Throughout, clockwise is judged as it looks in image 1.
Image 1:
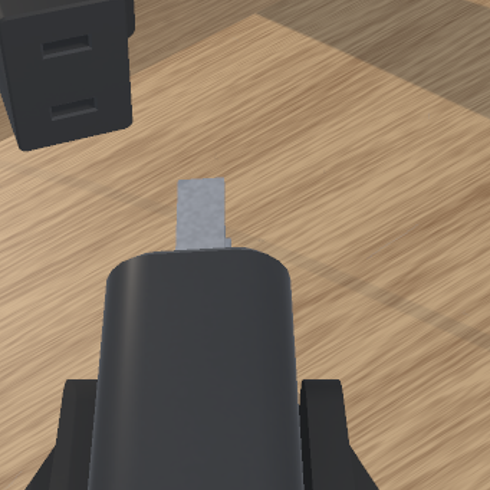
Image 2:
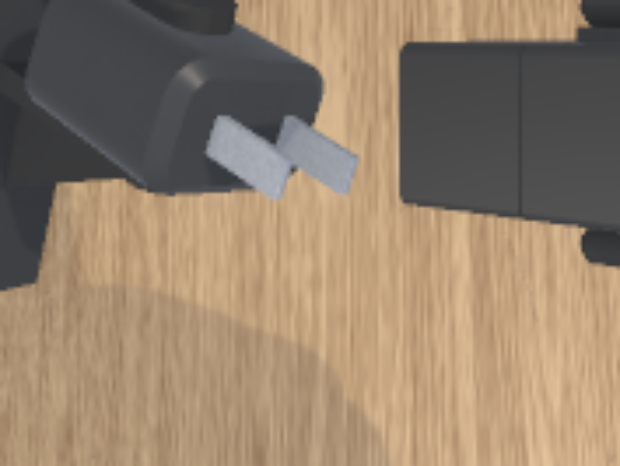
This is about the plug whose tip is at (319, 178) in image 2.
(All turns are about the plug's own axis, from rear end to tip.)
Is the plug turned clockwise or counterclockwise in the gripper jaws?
Counterclockwise
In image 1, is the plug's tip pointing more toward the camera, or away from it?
Away
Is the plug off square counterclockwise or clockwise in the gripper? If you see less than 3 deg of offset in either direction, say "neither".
Counterclockwise
